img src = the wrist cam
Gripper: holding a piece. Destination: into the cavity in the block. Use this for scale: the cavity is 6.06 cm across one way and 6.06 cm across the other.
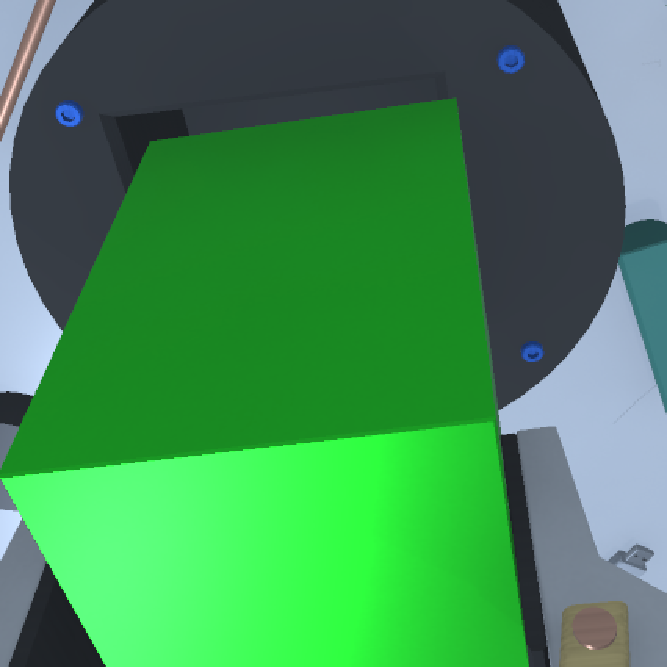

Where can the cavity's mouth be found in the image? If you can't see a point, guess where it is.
(302,237)
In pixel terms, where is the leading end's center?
(331,245)
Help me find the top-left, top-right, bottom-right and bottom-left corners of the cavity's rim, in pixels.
(112,121), (435,82), (466,336), (193,364)
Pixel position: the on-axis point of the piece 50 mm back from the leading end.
(313,431)
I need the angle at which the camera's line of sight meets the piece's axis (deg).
35.0°
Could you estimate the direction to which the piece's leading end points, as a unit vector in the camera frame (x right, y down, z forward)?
[-0.01, -0.54, 0.84]
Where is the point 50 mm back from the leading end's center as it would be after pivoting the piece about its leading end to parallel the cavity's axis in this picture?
(313,431)
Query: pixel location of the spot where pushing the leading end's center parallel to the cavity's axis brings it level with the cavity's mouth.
(332,236)
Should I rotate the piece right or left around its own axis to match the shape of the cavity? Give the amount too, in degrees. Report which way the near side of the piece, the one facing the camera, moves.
right, 1.4°
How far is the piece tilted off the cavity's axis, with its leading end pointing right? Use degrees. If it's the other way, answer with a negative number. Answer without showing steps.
0.0
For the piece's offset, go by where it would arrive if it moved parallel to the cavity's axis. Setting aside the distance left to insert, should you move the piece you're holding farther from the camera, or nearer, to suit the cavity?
Farther
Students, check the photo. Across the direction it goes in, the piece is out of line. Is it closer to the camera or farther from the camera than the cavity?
Closer
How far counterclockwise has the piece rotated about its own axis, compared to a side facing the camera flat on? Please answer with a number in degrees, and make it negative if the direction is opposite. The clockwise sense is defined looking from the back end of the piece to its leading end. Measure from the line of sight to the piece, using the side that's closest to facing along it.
15.8
